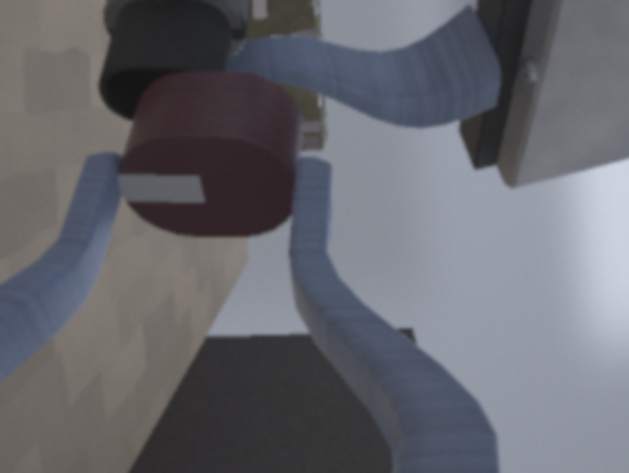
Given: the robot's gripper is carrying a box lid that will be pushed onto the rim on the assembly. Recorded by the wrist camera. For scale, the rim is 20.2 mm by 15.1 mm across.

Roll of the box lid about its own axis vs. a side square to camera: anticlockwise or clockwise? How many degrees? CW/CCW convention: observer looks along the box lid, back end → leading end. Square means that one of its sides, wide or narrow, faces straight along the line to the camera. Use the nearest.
16° anticlockwise
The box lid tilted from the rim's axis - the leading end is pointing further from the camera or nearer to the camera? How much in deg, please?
11° further
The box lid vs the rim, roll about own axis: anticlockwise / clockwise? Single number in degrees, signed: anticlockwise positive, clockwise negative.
2
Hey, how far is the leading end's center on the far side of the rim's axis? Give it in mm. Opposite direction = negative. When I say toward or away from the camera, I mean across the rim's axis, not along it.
1.2
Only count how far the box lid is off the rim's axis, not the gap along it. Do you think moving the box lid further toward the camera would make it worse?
No
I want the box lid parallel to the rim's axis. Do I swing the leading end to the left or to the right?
left
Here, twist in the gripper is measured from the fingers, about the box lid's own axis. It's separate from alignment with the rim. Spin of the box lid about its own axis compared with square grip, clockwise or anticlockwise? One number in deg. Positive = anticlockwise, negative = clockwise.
2
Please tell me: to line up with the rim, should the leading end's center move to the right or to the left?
left
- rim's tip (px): (159,96)
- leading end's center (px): (219,123)
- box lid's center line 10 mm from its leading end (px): (210,167)
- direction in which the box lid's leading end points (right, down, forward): [0.03, -0.57, 0.82]
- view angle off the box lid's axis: 43°
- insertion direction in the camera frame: [0.03, -0.72, 0.69]
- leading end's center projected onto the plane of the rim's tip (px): (221,112)
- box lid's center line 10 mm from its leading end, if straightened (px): (212,175)
